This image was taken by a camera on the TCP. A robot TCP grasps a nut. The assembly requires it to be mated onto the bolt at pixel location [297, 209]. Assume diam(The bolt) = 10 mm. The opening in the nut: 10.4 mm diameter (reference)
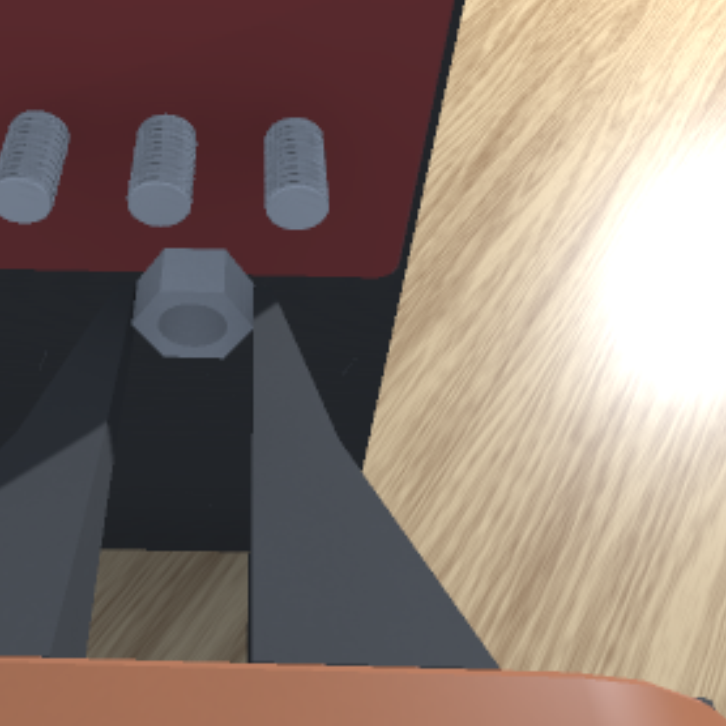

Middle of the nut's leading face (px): (196, 281)
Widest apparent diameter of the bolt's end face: 63 px
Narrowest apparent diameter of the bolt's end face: 44 px
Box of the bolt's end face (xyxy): [265, 186, 329, 231]
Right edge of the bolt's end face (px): (329, 209)
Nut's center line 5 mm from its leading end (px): (194, 307)
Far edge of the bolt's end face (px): (295, 231)
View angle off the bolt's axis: 46°
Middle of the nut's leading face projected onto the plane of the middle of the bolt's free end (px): (197, 265)
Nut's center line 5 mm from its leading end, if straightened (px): (194, 307)
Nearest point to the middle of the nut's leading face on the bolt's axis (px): (298, 225)

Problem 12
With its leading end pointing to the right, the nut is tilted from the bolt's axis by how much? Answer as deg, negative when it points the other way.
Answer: 1

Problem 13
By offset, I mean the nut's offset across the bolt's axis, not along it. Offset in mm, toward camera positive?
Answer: -13.0 mm

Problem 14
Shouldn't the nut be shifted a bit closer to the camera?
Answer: Yes

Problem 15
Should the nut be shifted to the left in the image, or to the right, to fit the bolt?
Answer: It should be shifted to the right.

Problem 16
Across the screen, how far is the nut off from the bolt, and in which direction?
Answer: 15.5 mm to the left
